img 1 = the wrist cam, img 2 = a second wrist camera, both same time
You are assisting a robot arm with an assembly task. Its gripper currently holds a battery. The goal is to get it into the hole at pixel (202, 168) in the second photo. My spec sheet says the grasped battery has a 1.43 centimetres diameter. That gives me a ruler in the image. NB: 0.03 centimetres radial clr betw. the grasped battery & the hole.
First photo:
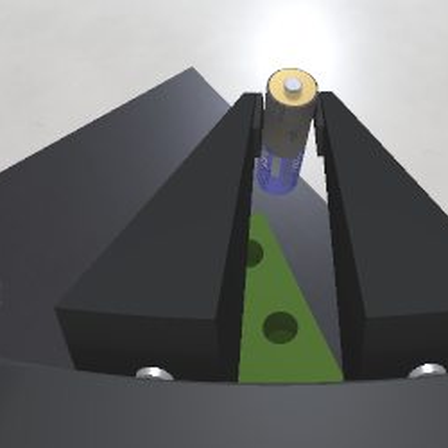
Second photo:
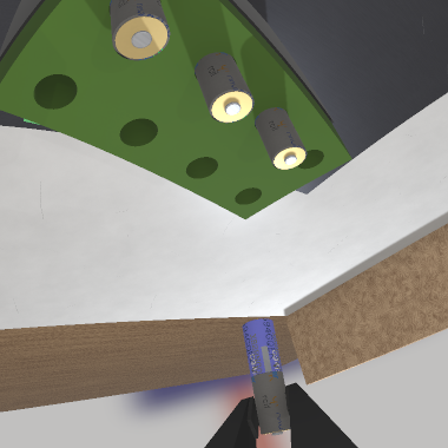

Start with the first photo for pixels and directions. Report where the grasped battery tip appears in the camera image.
x=277, y=177
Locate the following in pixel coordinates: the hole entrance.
x=280, y=327
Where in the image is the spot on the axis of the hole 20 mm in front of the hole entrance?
x=279, y=312
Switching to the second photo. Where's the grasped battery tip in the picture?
x=257, y=323
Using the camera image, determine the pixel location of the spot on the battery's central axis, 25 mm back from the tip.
x=267, y=376
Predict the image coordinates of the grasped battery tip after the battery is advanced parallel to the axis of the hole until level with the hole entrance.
x=219, y=202
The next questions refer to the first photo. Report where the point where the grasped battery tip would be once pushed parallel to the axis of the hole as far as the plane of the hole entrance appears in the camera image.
x=280, y=261
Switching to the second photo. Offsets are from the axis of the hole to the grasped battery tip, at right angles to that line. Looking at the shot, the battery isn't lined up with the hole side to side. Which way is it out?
Right
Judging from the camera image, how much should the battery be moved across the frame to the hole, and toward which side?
3 mm toward the left
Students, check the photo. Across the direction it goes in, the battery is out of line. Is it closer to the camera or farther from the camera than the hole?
Farther
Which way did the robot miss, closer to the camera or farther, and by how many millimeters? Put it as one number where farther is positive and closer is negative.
+31 mm
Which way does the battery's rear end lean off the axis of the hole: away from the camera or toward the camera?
Toward
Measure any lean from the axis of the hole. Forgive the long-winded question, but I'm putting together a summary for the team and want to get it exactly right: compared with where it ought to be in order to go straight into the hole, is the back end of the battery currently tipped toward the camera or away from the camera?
Toward
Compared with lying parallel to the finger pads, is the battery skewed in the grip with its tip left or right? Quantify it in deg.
6 deg right
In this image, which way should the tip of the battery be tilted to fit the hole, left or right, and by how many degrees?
Left, 7 degrees
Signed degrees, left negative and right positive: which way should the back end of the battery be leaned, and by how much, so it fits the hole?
+7°
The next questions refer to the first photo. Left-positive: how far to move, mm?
2 mm
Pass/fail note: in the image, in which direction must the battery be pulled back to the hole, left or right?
Left
